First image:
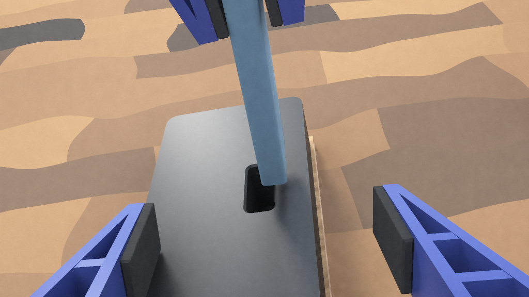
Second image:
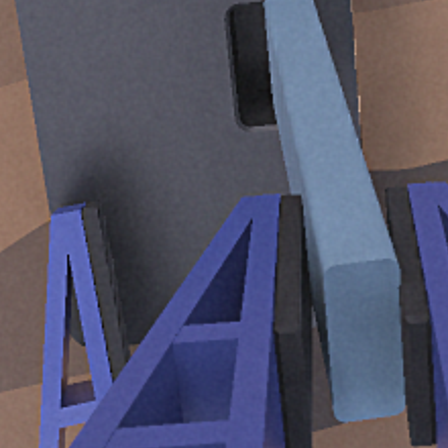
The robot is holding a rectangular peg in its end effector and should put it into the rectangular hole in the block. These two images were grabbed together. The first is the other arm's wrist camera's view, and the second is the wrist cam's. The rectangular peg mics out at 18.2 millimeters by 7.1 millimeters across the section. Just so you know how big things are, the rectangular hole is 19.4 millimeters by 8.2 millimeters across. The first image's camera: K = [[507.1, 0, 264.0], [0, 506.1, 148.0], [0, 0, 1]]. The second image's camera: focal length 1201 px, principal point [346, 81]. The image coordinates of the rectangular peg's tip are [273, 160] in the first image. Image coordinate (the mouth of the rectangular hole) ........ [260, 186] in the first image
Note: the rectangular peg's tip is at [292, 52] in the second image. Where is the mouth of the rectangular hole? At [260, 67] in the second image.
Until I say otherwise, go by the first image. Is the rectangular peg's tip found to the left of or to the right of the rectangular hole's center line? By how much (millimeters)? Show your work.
Leading end at [273, 160], rectangular hole at [260, 186]
Gap along the axis ≈ 5.7 mm
Pushed straight in, it lands at [276, 175]
Its miss has a component of 19.0 px to the right
Scale that way ≈ 3.41 px/mm
Offset = 19.0 / 3.41 = 5.6 mm
So: 5.6 mm right

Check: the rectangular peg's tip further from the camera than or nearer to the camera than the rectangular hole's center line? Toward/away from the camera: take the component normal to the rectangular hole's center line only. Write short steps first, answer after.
The first image: leading end at [273, 160], rectangular hole at [260, 186]
The second image: leading end at [292, 52], rectangular hole at [260, 67]
Let g be the gap along the axis, d the offset away from the first image's camera, and s the offset to the right in the first image
s ≈ 5.6 mm
In the first image it looks 6.0 mm out along the axis: 0.74 g + 0.67 d - 0.02 s = 6.0
In the second image it looks -2.2 mm out along the axis: 0.31 g - 0.92 d - 0.25 s = -2.2
Solving: g = 5.7 mm, d = 2.8 mm
So: further

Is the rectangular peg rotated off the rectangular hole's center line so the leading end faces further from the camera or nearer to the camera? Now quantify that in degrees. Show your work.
Leading end at [273, 160]
30 mm back along its center line: [258, 79]
If it were straight, that would be at [250, 72]
The difference has a component of 7.4 px nearer to the camera
At about 2.03 px/mm, that's 7.4 / 2.03 = 3.6 mm
Its back end leans asin(3.6 / 30) = 7° that way, so its leading end points further from the camera
So: 7° further

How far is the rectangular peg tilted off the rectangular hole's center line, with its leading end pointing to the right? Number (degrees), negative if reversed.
-2

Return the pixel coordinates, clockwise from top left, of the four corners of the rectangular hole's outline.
[247, 166], [273, 162], [274, 208], [245, 212]

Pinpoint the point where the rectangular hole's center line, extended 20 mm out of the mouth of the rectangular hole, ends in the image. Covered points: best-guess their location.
[244, 132]

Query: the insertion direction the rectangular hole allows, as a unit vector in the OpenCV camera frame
[0.20, 0.76, 0.62]

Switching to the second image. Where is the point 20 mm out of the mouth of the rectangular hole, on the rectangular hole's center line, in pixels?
[261, 112]

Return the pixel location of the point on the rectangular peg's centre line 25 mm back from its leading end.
[312, 128]

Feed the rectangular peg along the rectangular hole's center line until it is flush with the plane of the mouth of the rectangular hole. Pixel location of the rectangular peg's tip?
[291, 41]

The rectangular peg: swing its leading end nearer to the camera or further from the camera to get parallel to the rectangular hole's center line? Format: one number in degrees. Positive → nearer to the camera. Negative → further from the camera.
-6
